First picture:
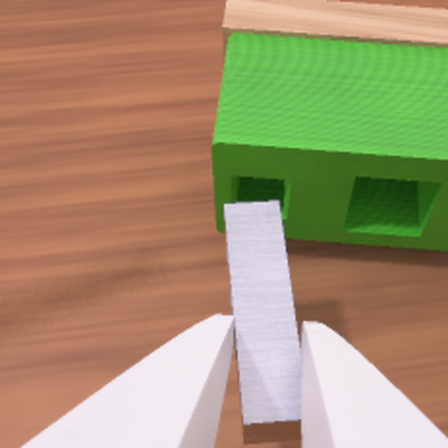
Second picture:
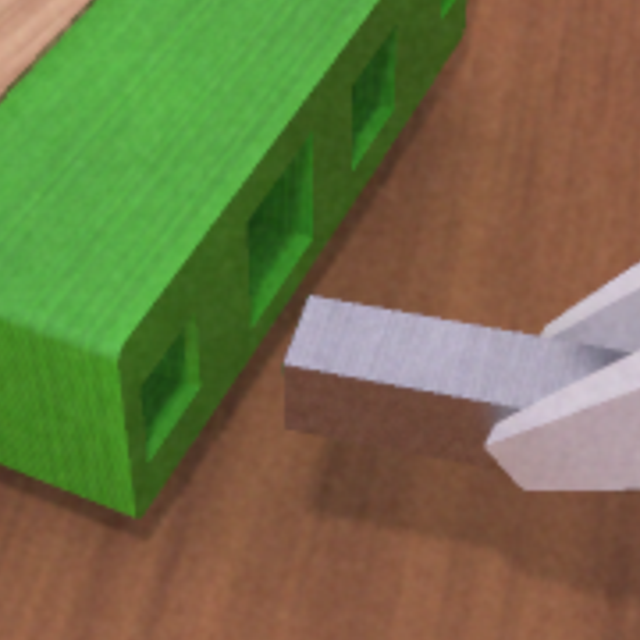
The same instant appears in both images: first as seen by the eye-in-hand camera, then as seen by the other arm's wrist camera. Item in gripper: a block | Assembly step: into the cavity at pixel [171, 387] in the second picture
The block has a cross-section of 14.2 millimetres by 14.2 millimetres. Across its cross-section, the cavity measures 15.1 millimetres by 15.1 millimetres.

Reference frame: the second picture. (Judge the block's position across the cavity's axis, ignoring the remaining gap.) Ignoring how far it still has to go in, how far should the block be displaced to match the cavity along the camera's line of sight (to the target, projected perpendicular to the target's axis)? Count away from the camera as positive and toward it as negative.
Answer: +14 mm
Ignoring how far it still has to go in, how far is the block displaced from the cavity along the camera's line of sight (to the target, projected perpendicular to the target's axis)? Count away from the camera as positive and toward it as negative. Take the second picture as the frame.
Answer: -14 mm
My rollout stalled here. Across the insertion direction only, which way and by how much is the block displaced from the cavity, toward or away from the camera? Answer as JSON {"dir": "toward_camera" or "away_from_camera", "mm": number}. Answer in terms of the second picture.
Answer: {"dir": "toward_camera", "mm": 14}
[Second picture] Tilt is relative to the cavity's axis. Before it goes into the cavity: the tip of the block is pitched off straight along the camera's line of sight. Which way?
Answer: Toward the lens
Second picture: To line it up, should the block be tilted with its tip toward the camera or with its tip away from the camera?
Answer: Tilt it 6.0° with its tip away from the camera.
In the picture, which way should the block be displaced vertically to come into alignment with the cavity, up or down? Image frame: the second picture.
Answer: Down
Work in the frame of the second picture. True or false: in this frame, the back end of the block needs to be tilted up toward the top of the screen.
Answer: False
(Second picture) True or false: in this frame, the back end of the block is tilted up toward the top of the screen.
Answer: True
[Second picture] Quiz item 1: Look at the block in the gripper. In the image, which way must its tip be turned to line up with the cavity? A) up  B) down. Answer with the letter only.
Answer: A
